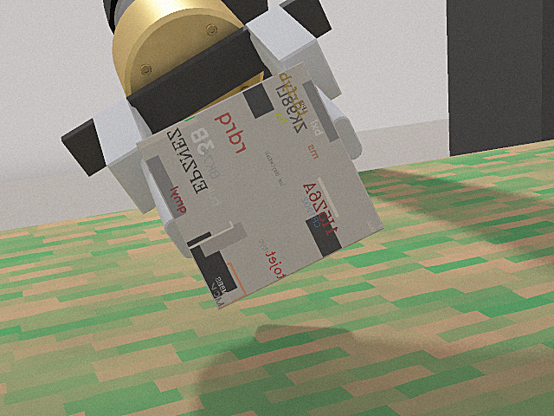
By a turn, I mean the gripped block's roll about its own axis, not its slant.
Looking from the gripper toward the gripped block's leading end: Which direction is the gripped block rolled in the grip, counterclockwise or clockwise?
Counterclockwise
